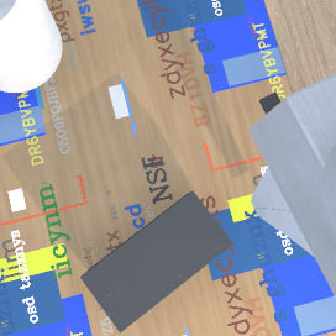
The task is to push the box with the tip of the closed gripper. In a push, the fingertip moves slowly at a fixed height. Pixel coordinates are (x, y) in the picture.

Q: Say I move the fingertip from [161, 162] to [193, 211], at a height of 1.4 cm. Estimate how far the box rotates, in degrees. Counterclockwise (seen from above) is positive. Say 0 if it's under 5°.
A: -23

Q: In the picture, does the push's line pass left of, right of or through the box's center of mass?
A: Right of it

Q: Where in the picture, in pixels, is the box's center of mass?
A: [156, 257]

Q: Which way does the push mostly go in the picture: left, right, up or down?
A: down
